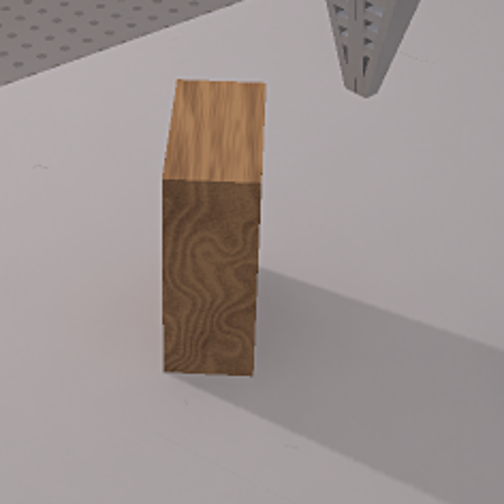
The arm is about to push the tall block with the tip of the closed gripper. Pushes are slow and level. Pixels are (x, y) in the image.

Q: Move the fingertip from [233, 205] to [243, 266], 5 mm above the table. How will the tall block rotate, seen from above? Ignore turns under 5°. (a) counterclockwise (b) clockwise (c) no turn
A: b

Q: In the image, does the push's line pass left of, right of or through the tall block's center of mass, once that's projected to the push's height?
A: Right of it
